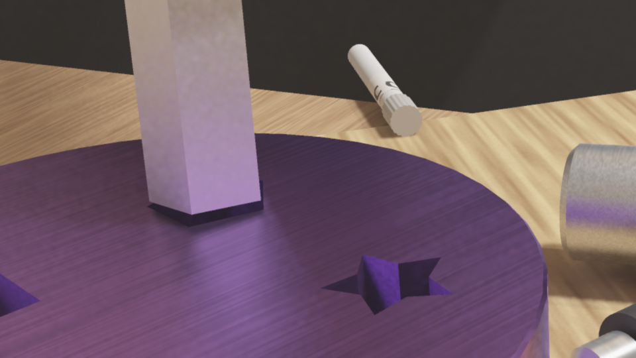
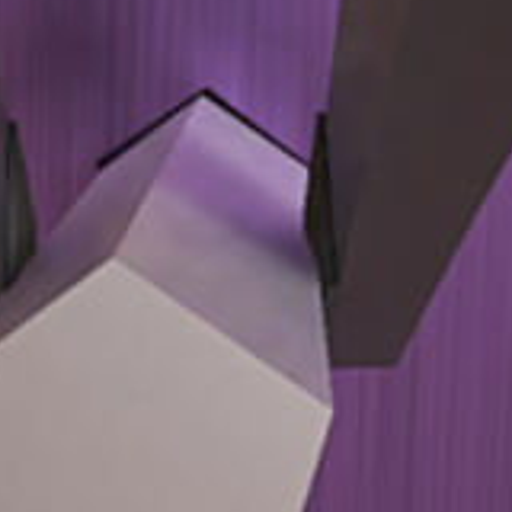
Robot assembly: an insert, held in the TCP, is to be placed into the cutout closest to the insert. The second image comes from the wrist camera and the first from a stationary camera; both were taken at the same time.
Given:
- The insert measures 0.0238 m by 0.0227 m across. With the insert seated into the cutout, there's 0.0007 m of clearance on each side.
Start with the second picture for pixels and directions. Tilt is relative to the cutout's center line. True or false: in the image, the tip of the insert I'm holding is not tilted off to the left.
True
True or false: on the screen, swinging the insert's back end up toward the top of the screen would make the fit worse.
True
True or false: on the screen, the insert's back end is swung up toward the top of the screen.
True
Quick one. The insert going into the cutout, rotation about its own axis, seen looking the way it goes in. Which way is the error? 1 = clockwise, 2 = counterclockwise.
2
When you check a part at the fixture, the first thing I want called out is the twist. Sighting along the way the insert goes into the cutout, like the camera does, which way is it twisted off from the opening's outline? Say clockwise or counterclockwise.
counterclockwise
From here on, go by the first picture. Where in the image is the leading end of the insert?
[210, 194]
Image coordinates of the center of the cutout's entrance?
[211, 199]
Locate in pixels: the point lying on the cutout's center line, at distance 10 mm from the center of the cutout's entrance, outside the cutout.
[205, 155]
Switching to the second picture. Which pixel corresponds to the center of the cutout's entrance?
[202, 199]
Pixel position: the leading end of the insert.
[204, 203]
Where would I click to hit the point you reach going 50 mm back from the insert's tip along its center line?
[179, 283]
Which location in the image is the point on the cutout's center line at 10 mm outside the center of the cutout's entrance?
[205, 218]
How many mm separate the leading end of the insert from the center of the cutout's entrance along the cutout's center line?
1.2 mm
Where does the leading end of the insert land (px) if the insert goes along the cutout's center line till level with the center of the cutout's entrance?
[203, 201]
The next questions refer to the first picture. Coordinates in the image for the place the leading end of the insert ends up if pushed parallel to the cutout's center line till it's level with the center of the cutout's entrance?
[210, 200]
